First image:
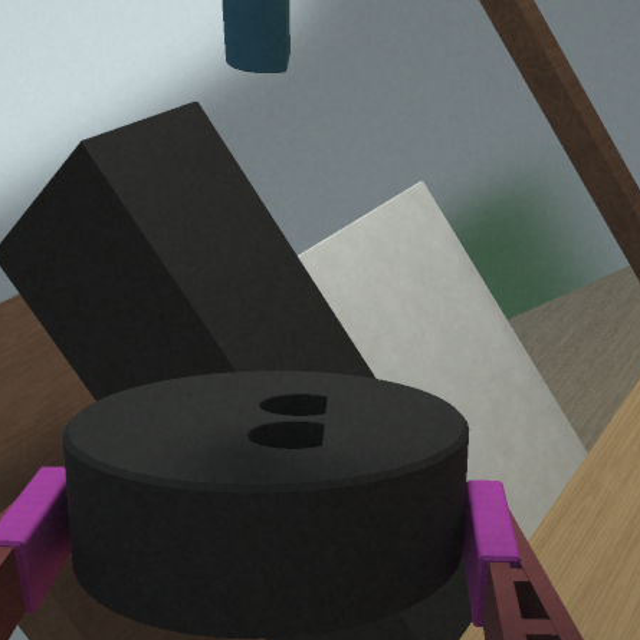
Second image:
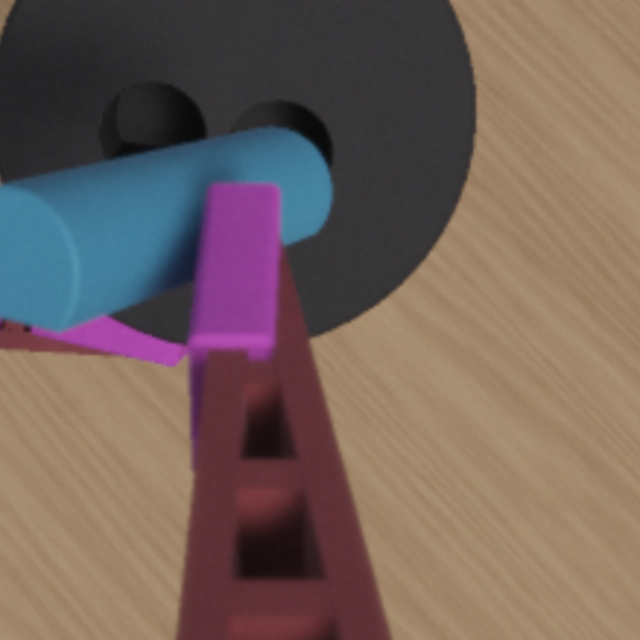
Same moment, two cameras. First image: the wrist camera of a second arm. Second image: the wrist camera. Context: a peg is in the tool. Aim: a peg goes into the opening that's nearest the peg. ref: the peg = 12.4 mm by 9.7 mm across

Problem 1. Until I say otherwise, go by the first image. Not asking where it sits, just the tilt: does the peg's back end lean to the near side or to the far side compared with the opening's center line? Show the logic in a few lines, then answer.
If it were straight, the peg would be seen about 97° from end-on
It's seen about 75° from end-on
Its back end leans 97 - 75 = 22° to the near side, so its tip points to the far side
Answer: near side
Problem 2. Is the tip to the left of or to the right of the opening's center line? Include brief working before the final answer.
Tip at (266, 62), opening at (300, 404)
Gap along the axis ≈ 55.5 mm
Pushed straight in, it lands at (270, 403)
Its miss has a component of 30.8 px left
Scale that way ≈ 5.81 px/mm
Offset = 30.8 / 5.81 = 5.3 mm
Answer: left
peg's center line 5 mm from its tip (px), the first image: (264, 28)
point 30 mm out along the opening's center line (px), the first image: (300, 228)
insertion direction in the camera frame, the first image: [-0.02, 0.97, 0.25]
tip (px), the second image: (274, 188)
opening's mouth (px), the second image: (279, 153)
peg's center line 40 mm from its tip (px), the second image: (66, 252)
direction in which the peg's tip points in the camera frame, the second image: [0.37, -0.04, 0.93]
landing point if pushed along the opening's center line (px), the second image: (285, 114)
